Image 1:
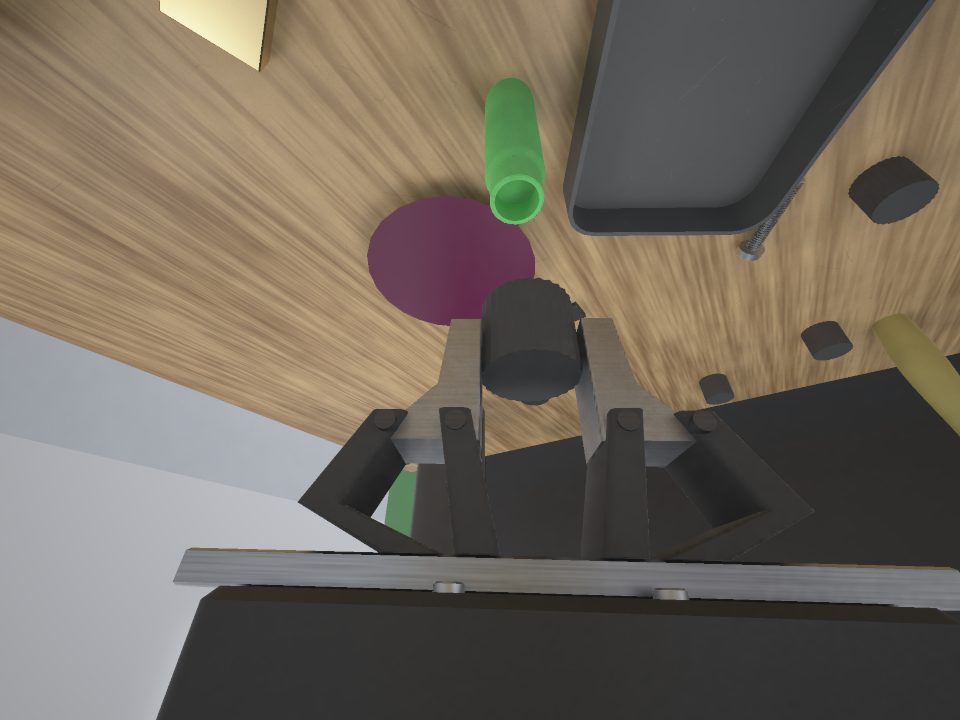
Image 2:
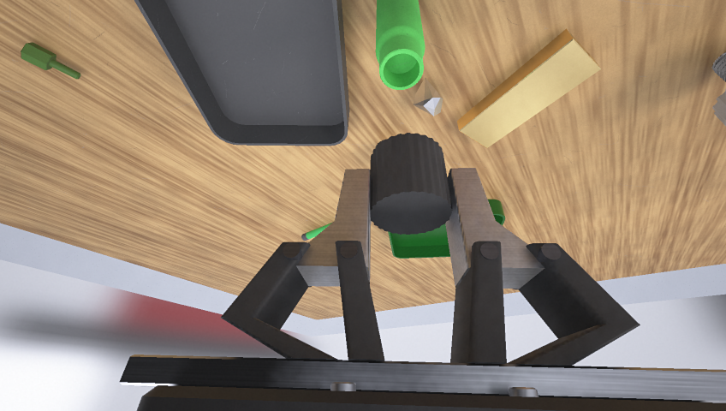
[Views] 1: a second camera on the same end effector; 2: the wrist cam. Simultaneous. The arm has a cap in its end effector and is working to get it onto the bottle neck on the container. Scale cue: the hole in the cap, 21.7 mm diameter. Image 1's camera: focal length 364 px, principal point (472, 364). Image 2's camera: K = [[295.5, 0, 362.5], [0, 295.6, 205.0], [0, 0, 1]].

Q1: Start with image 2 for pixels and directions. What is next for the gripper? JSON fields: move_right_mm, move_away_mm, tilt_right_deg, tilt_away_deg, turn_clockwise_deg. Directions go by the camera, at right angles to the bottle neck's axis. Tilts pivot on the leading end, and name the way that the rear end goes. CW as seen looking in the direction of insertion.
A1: {"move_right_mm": 0.2, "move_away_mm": 0.0, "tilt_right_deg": 0, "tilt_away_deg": 0, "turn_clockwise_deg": 0}
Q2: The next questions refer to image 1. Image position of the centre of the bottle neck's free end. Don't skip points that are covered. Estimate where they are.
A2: (516, 201)
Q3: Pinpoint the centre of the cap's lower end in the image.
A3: (526, 310)
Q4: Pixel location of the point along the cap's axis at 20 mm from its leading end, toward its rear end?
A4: (530, 366)
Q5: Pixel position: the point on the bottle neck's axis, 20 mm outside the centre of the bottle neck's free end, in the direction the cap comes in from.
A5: (519, 234)
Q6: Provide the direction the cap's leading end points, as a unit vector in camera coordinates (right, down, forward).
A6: [0.03, -0.83, 0.55]
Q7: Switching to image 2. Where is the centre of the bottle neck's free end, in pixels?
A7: (401, 71)
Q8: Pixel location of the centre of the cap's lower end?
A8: (406, 159)
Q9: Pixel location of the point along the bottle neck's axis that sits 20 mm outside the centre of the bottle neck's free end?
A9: (403, 98)
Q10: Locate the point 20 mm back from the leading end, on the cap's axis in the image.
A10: (409, 205)
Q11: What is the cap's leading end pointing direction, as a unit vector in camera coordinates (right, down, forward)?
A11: [0.03, -0.83, 0.55]
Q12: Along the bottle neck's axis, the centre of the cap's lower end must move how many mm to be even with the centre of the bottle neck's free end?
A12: 55.1 mm
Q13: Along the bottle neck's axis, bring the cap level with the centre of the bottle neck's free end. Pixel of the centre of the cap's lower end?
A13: (400, 71)
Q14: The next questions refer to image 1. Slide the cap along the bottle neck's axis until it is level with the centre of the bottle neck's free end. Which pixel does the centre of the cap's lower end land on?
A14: (517, 201)
